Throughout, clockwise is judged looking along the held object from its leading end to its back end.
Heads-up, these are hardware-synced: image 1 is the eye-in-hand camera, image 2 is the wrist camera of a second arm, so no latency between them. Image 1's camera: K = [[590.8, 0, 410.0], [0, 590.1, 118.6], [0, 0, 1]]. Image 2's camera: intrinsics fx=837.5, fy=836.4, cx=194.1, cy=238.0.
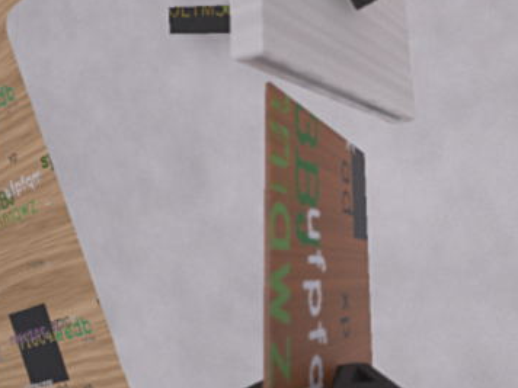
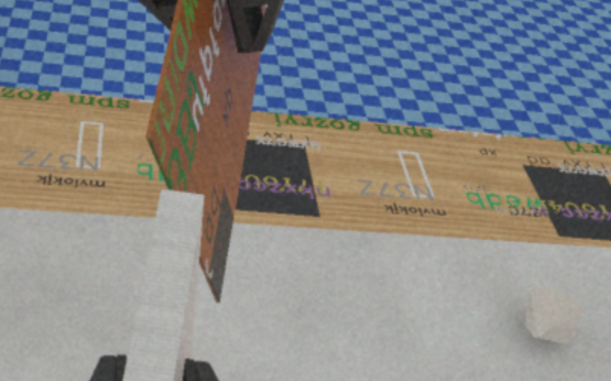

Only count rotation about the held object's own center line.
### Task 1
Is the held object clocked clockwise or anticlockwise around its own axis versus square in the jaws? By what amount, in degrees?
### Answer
clockwise, 6°
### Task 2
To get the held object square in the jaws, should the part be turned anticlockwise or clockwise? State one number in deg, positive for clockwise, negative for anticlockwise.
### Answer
-6
